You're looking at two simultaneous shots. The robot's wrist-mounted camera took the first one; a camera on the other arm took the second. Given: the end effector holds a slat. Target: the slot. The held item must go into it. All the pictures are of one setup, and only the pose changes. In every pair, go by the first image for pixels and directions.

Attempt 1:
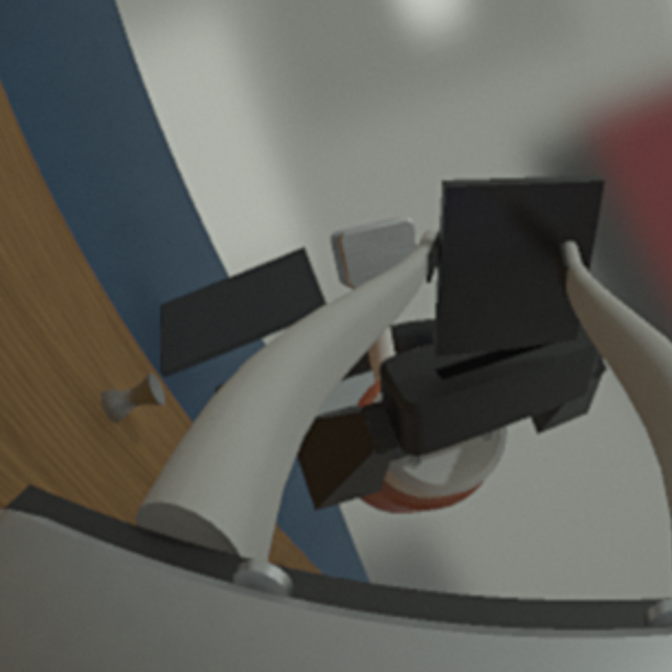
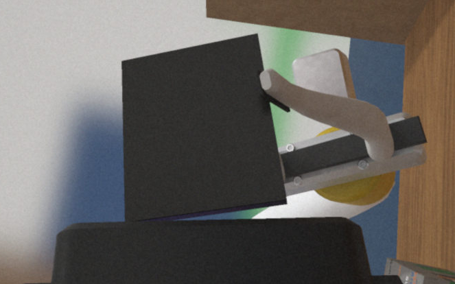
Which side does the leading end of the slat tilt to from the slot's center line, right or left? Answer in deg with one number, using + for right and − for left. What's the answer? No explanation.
0
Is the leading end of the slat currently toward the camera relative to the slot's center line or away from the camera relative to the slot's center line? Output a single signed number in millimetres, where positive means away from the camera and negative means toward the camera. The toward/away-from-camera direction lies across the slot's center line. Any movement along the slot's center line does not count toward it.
-4.3
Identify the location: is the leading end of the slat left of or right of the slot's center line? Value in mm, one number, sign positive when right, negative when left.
0.7
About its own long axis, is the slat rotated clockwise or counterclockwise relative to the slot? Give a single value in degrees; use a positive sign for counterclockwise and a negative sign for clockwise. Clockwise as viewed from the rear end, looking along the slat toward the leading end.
-13

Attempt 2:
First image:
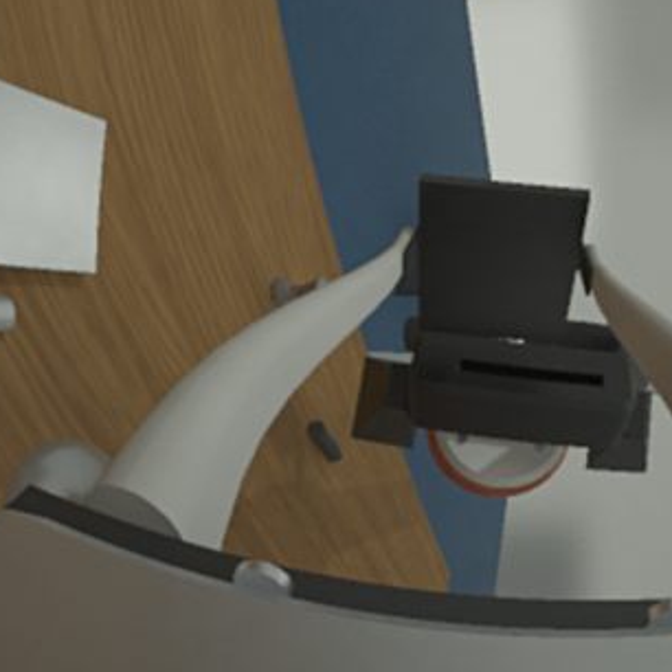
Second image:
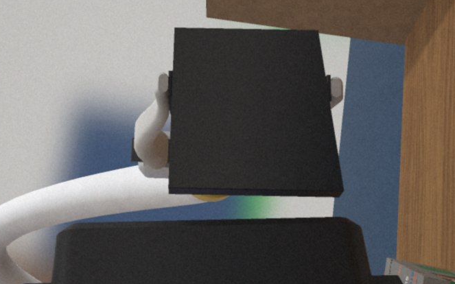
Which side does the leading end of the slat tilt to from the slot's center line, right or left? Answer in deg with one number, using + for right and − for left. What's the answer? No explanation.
2
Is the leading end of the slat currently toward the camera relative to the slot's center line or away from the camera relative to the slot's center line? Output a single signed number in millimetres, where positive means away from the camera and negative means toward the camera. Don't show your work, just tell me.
4.5
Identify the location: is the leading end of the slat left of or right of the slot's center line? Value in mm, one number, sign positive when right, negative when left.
-14.9
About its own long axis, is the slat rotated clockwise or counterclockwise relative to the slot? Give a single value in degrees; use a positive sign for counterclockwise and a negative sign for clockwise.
1

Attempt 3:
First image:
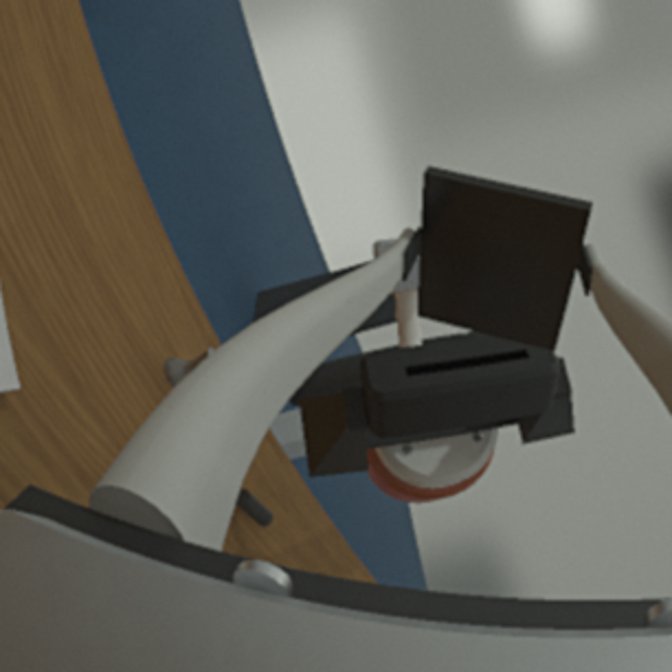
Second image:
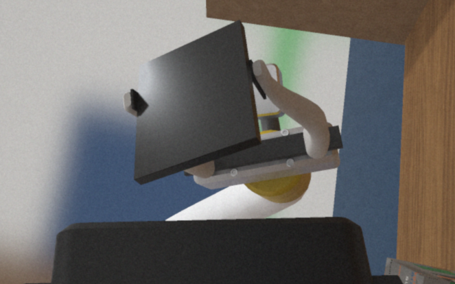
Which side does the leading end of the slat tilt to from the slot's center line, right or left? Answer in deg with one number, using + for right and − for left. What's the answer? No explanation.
-3
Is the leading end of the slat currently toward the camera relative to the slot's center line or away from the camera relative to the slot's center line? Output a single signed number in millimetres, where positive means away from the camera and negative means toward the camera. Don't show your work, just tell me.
-16.1
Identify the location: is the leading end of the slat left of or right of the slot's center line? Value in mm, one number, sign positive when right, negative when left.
5.5
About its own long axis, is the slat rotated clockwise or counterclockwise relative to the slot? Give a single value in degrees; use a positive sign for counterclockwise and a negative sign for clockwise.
-30
